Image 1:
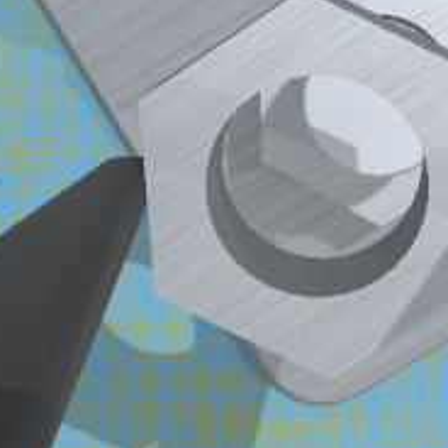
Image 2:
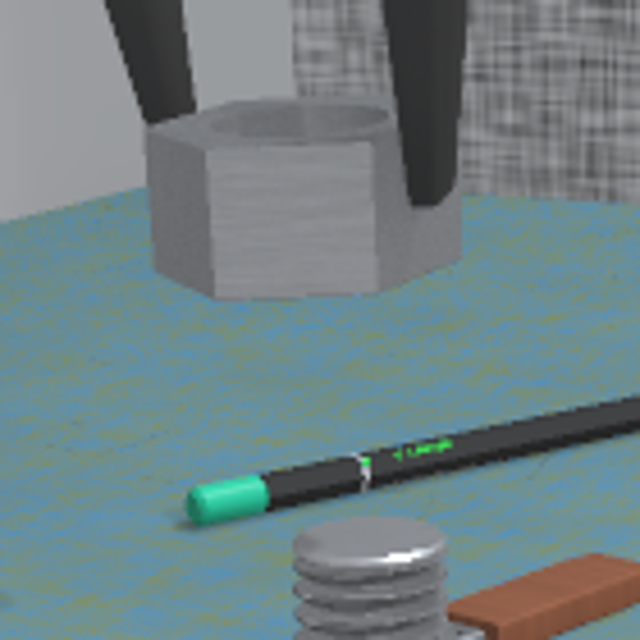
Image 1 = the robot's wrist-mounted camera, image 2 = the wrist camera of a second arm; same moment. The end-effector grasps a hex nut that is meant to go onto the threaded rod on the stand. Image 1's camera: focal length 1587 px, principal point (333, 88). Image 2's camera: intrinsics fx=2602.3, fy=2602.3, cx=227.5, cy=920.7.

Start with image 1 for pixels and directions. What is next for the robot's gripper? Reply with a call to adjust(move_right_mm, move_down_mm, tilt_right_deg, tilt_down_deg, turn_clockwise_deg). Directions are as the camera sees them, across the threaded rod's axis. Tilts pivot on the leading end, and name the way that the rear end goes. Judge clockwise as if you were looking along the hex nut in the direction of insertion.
adjust(5.8, -3.3, 0, -2, 0)
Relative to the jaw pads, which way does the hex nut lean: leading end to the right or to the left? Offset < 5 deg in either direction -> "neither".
neither
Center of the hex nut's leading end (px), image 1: (322, 158)
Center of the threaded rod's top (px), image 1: (377, 102)
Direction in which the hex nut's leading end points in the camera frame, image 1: [0.02, -0.11, 0.99]
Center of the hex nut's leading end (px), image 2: (307, 266)
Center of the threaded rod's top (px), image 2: (369, 536)
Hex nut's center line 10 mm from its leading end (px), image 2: (303, 181)
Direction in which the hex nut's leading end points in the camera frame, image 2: [0.07, 0.89, 0.45]
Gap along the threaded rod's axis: 33.2 mm
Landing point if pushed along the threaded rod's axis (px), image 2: (316, 536)
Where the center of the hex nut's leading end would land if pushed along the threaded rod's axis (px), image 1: (331, 128)
